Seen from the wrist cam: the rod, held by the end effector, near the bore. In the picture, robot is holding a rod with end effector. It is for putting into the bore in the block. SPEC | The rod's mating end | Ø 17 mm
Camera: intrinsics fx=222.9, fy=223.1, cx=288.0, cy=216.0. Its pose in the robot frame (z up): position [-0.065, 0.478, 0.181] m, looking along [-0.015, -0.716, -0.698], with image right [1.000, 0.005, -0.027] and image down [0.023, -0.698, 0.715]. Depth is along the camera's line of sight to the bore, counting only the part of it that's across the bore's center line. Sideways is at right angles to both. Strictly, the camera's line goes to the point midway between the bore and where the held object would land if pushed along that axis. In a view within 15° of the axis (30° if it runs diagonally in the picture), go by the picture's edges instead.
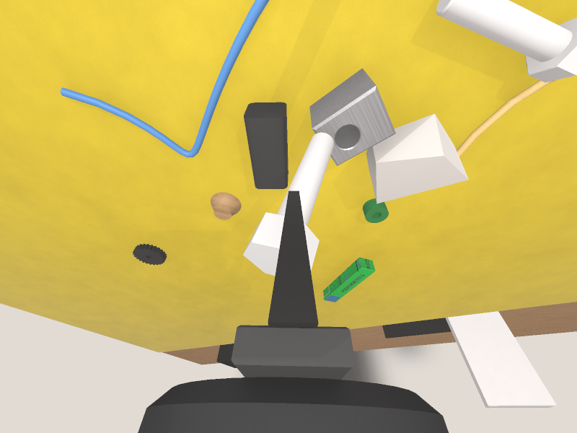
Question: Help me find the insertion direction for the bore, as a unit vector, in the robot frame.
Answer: [0.00, 0.00, -1.00]
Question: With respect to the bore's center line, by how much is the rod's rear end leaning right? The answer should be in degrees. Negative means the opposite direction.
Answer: -17
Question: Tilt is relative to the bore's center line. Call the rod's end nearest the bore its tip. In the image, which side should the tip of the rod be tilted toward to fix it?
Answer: Left
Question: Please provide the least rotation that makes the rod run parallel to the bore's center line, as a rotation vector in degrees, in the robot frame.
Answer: [-5, 16, 0]
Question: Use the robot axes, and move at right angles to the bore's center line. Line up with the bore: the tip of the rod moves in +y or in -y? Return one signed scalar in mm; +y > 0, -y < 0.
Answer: +2.2
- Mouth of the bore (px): (347, 137)
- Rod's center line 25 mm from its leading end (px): (314, 163)
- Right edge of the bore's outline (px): (360, 133)
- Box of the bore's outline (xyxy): [334, 125, 360, 149]
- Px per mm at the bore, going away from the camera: 1.2
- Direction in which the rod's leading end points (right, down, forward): [0.31, -0.74, 0.60]
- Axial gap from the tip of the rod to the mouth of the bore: 3.6 mm
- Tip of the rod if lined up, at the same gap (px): (348, 140)
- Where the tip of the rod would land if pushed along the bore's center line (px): (322, 140)
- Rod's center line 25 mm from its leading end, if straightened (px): (325, 161)
